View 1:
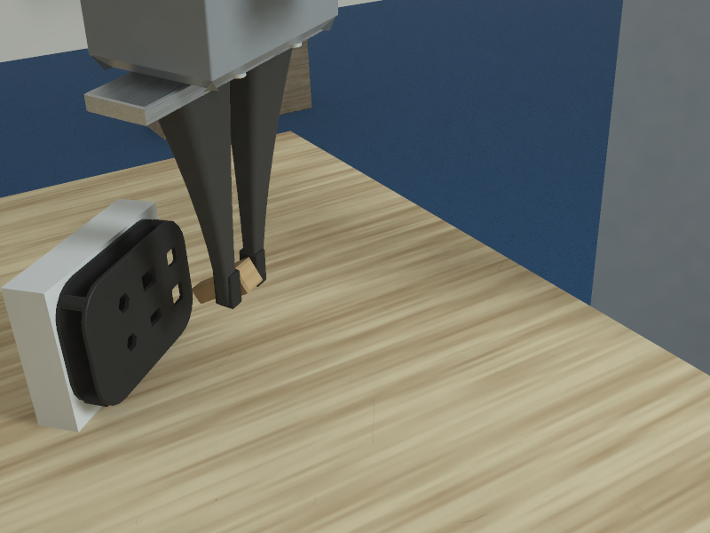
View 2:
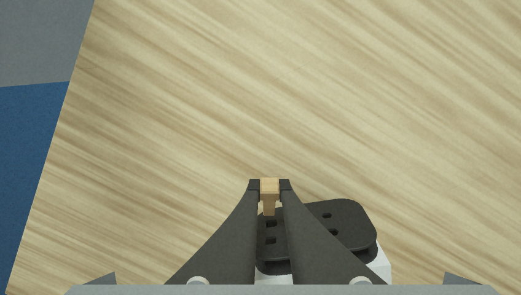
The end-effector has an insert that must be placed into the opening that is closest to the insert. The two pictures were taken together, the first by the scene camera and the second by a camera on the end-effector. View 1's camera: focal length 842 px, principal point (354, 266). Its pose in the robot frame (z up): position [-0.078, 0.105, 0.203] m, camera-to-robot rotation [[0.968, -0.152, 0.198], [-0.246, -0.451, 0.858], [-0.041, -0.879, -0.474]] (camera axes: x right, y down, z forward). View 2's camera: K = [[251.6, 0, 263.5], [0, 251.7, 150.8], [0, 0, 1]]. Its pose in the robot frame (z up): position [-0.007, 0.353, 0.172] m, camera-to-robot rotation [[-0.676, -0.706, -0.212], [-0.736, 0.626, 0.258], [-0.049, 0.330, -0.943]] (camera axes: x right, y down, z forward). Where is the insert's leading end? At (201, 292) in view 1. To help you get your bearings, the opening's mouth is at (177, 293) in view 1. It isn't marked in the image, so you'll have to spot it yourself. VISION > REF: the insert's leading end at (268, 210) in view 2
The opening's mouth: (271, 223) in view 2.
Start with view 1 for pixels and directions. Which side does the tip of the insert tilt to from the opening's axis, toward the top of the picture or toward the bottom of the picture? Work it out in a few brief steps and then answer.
Tip at (201, 292)
30 mm back along its center line: (248, 274)
If it were straight, that would be at (268, 300)
The difference has a component of 22.7 px toward the top of the picture
At about 2.49 px/mm, that's 22.7 / 2.49 = 9.1 mm
Its rear end leans asin(9.1 / 30) = 18° that way, so its tip points toward the bottom of the picture
Answer: down

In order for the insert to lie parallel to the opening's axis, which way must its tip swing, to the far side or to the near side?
near side

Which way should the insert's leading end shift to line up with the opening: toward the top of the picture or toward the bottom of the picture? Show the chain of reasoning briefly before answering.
Tip at (201, 292), opening at (177, 293)
Gap along the axis ≈ 12.1 mm
Pushed straight in, it lands at (175, 289)
Its miss has a component of 4.4 px toward the top of the picture
Scale that way ≈ 2.37 px/mm
Offset = 4.4 / 2.37 = 1.9 mm
Answer: down
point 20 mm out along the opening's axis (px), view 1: (220, 299)
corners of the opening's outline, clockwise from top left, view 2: (265, 220), (277, 218), (277, 226), (264, 227)
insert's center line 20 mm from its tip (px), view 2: (269, 194)
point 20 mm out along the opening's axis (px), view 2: (265, 198)
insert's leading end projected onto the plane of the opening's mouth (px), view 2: (272, 225)
